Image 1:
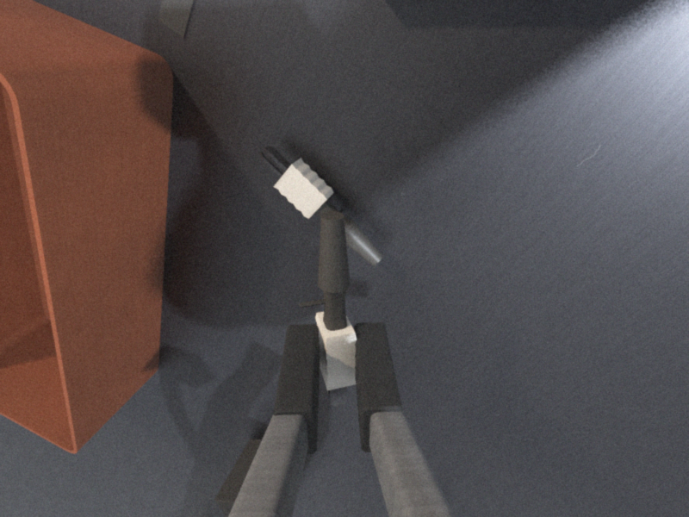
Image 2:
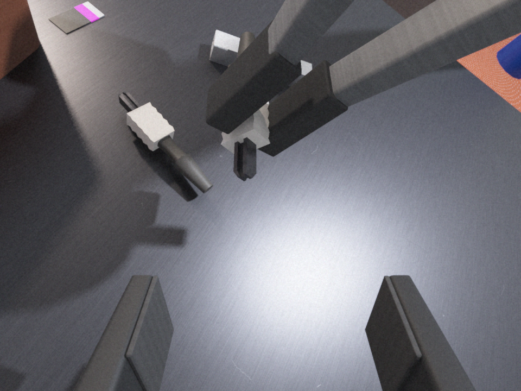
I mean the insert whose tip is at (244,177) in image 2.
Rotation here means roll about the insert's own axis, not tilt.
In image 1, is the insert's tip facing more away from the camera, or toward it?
away
